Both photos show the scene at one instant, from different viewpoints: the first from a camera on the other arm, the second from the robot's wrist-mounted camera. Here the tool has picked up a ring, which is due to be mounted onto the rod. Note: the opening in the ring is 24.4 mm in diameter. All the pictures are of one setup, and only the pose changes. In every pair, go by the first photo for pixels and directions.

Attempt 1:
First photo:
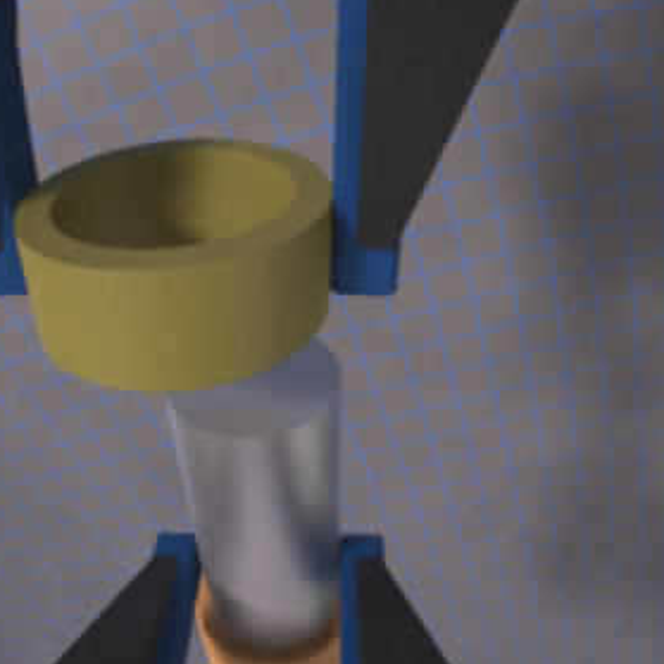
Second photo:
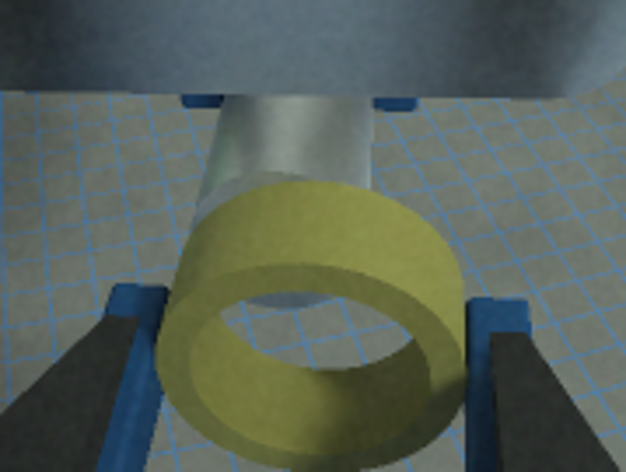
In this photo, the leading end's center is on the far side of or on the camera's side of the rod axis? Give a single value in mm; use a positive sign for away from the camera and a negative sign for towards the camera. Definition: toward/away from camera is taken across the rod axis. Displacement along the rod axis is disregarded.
-3.8
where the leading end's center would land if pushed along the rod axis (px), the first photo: x=198, y=403
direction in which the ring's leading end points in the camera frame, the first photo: [-0.03, 0.75, 0.66]

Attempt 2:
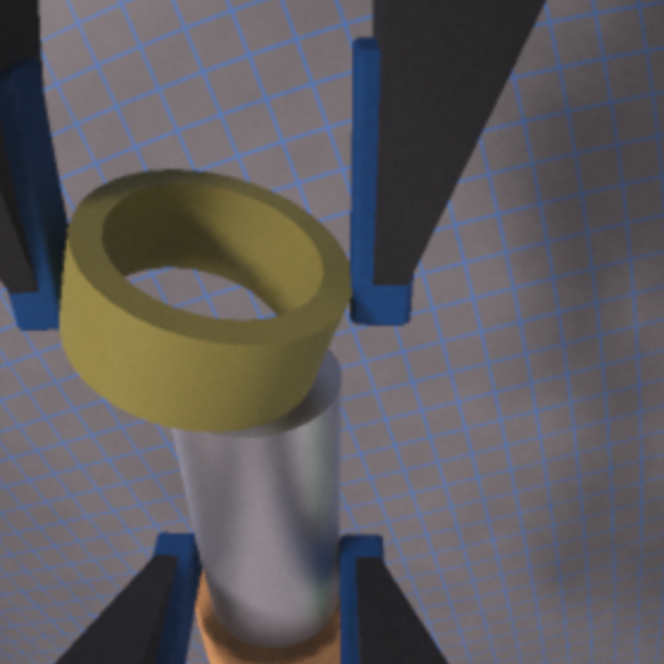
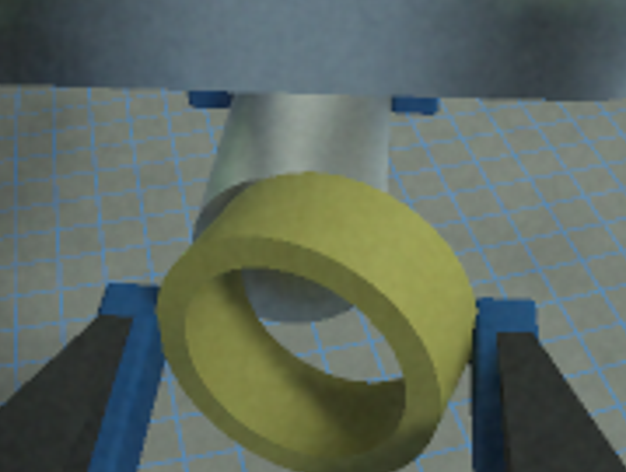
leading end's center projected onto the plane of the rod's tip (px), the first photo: x=198, y=378
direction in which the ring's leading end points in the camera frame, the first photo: [-0.32, 0.65, 0.69]

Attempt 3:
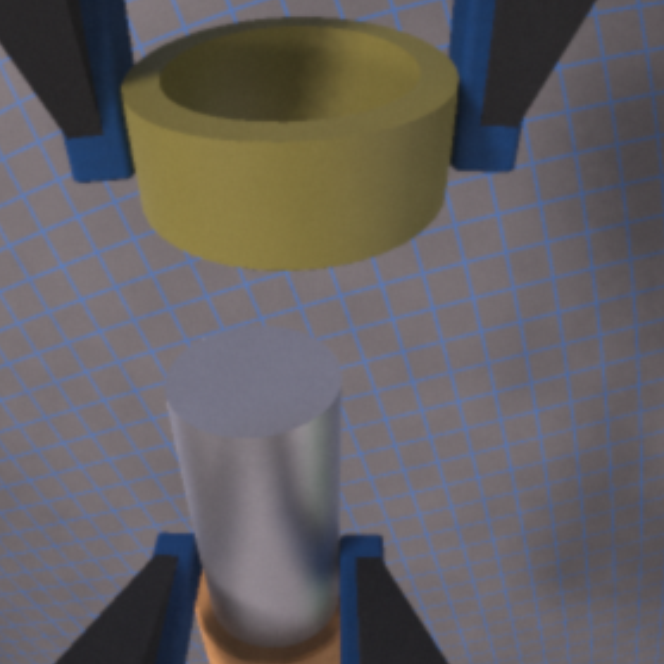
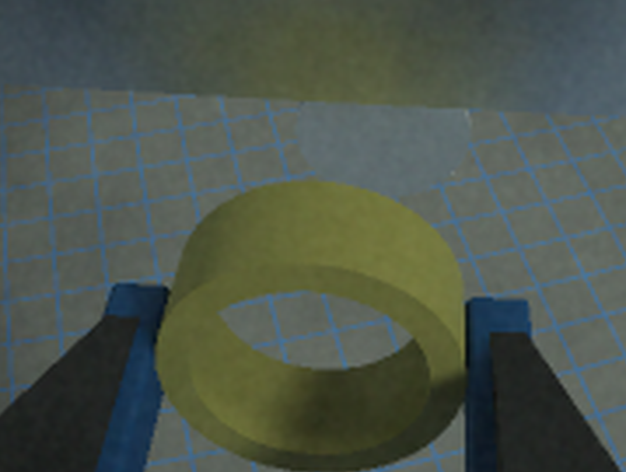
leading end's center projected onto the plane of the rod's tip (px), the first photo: x=299, y=375
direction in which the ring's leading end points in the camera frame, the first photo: [0.00, 0.64, 0.77]

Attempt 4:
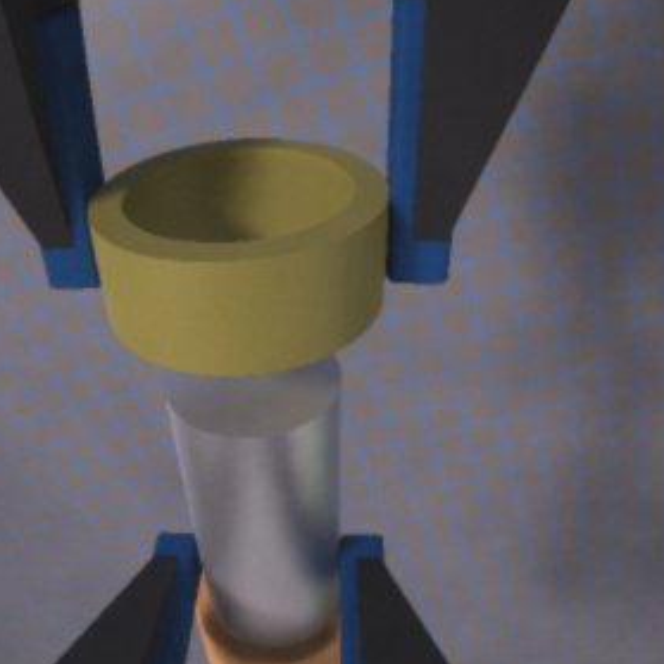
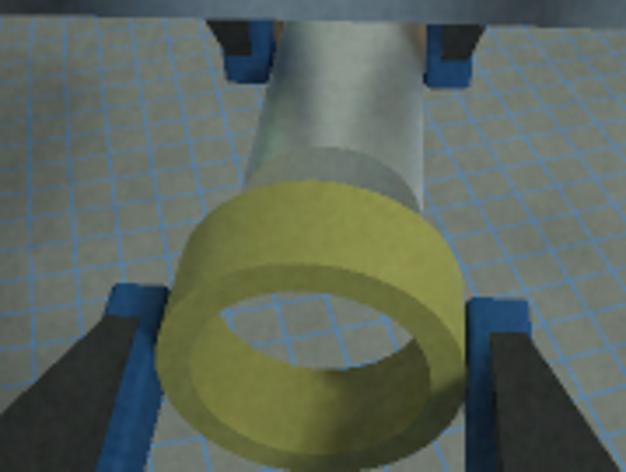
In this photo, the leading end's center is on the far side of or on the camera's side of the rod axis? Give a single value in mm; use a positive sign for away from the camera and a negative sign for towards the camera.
0.0
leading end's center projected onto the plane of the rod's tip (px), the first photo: x=252, y=376
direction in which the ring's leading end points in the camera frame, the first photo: [0.00, 0.74, 0.67]

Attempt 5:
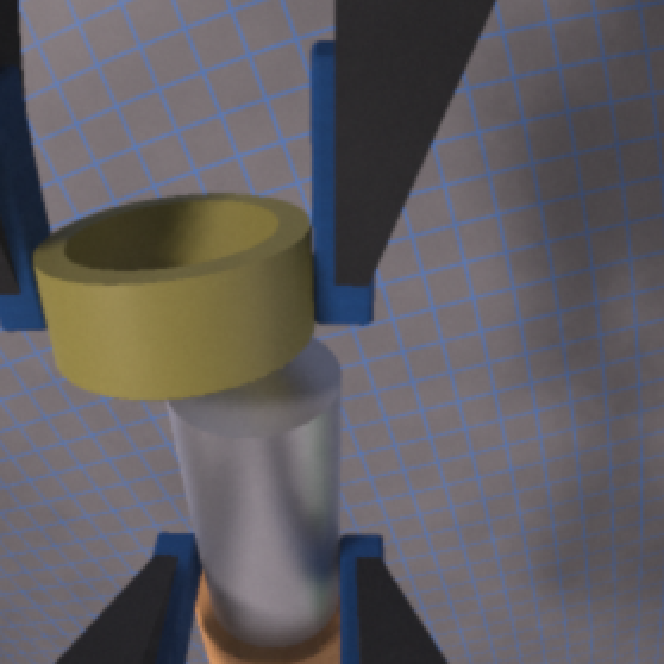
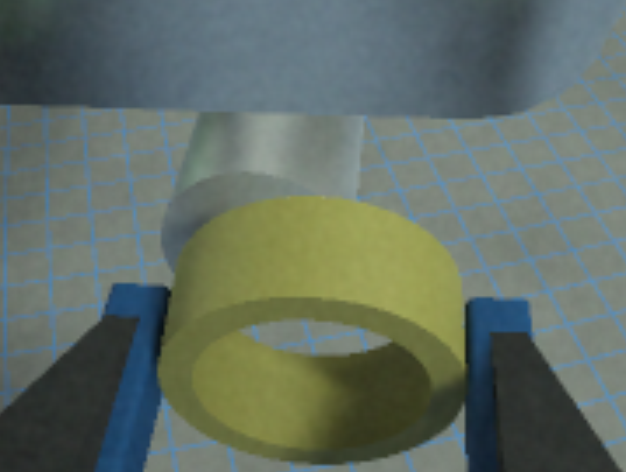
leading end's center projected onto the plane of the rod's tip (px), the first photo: x=190, y=376
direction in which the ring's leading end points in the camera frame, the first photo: [0.03, 0.84, 0.55]
